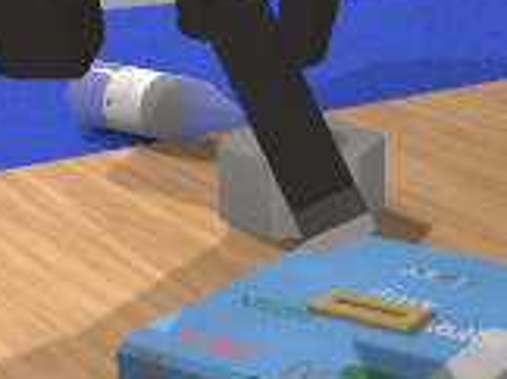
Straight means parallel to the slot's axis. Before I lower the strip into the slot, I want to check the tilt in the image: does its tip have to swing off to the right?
No
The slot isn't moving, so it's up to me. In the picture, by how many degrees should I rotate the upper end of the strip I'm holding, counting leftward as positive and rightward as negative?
-25°
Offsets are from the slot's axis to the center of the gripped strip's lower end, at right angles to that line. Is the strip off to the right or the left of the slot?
It's off to the left.
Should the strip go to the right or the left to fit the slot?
It should go to the right.
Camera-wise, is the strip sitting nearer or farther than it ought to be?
nearer
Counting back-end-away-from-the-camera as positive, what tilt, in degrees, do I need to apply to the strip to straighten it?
-18 degrees
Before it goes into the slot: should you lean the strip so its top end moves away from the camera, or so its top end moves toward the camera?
toward
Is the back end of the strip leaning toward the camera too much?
No
